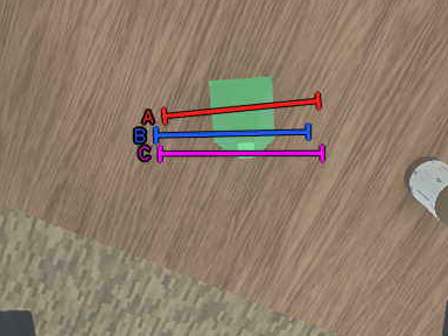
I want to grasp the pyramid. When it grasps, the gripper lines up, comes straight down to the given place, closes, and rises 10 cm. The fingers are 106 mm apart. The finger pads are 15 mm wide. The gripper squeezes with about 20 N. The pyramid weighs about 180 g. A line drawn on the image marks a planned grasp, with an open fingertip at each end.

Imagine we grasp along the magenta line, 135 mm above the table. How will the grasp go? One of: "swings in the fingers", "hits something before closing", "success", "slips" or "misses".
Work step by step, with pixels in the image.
Open fingertips: [160, 153] and [322, 153]
Way in: clear.
The fingers overlap it by 6 mm from their tips.
Width at the pads: 12 mm
Once gripped, the pads press on it about 10° from head-on.
Weight: about 180 g
Center of mass: [243, 118], 2 mm horizontally from the middle of where it's gripped
The pads can hold that.
Answer: success
